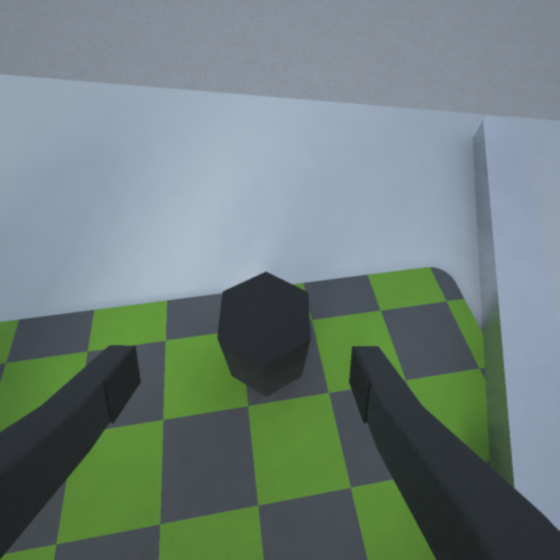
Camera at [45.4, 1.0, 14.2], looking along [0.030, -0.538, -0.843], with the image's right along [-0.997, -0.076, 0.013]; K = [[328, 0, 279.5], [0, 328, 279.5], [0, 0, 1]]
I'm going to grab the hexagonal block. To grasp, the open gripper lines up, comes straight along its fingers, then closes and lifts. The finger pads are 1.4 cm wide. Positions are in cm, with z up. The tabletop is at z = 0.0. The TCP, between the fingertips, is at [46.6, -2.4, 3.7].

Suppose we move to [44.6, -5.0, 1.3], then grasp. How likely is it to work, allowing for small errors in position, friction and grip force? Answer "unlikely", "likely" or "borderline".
likely

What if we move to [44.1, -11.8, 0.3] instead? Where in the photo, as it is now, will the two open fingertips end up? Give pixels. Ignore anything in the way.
[255, 224] and [376, 224]

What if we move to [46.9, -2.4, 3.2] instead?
[135, 368] and [339, 368]

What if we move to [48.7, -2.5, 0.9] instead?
[114, 379] and [286, 379]

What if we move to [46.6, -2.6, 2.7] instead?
[151, 366] and [344, 366]

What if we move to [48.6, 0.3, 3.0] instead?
[58, 451] and [285, 451]
